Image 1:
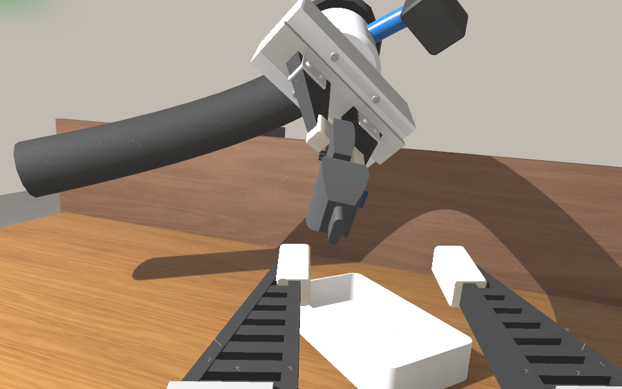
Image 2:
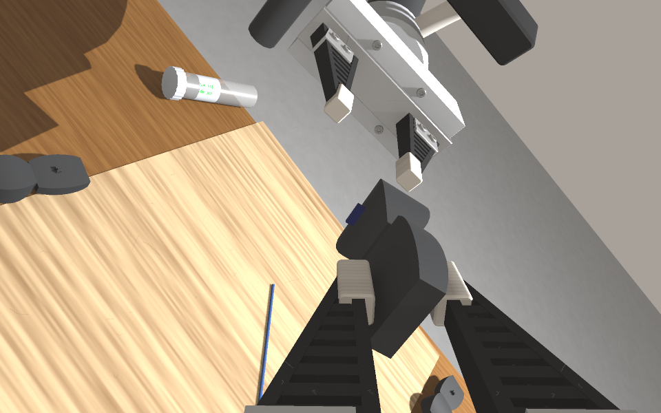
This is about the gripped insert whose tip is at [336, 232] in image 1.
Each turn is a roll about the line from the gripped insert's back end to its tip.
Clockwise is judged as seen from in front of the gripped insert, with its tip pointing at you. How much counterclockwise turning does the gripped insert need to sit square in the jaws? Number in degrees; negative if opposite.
-32
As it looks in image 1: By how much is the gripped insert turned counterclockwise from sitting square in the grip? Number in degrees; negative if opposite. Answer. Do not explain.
32
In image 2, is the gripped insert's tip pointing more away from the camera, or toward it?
away
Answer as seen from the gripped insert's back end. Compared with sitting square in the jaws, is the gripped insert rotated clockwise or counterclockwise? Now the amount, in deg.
32° clockwise
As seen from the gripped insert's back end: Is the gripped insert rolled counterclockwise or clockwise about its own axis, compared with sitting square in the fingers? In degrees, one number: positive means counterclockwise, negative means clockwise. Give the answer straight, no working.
-32
